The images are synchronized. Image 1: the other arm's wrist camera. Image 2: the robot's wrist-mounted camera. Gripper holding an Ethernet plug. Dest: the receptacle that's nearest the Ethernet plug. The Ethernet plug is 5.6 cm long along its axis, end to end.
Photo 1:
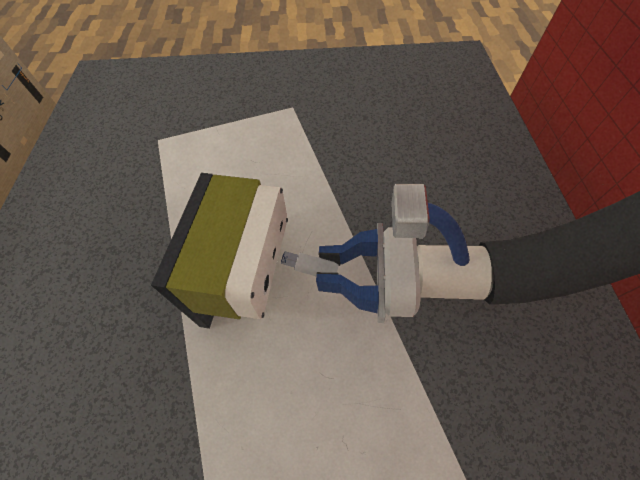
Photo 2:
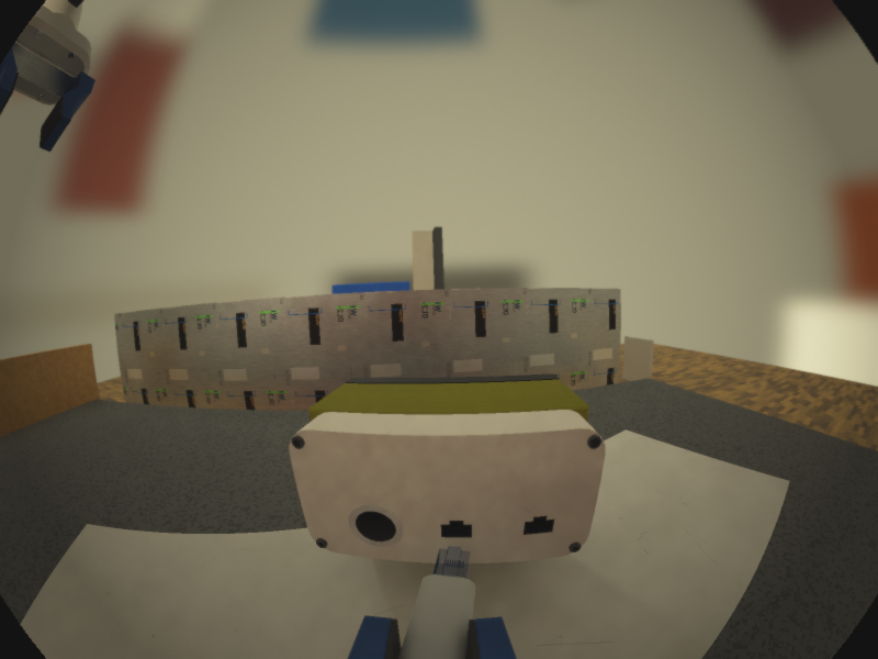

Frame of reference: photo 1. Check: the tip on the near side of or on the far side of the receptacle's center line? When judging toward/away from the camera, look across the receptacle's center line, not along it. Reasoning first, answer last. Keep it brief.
Photo 1: tip at [282, 257], receptacle at [274, 253]
Photo 2: tip at [454, 554], receptacle at [456, 531]
Let g be the gap along the axis, d the offset away from photo 1's camera, and s the offset downward in photo 1
s ≈ 2.9 mm
In photo 1 it looks 8.9 mm out along the axis: 0.97 g + 0.23 d = 8.9
In photo 2 it looks 9.6 mm out along the axis: 0.66 g + 0.66 d + 0.37 s = 9.6
Solving: g = 8.0 mm, d = 4.9 mm
Final answer: Far side
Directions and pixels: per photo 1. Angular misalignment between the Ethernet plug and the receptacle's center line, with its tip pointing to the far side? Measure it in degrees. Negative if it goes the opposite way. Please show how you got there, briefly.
If it were straight, the Ethernet plug would be seen about 78° from end-on
It's seen about 81° from end-on
Its rear end leans 81 - 78 = 3° to the far side, so its tip points to the near side
Final answer: -3
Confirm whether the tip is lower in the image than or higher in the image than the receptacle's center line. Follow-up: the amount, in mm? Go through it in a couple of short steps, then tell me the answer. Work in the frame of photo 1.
Tip at [282, 257], receptacle at [274, 253]
Gap along the axis ≈ 8.0 mm
Pushed straight in, it lands at [275, 256]
Its miss has a component of 2.9 px toward the bottom of the picture
Scale that way ≈ 1.0 px/mm
Offset = 2.9 / 1.0 = 2.9 mm
Final answer: Lower, 2.9 mm
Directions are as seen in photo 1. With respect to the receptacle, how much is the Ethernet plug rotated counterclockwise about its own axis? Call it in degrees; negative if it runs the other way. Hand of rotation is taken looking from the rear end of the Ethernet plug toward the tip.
-2
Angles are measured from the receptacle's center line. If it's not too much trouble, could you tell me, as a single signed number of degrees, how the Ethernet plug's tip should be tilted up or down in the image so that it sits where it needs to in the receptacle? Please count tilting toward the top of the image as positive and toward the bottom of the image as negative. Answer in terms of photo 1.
-8°
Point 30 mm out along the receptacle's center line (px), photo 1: [304, 257]
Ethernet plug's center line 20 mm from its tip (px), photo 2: [446, 596]
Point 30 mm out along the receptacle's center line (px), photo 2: [453, 588]
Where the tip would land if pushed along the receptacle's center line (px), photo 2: [455, 541]
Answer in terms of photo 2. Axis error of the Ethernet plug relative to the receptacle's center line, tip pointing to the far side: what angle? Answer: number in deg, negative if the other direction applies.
-6
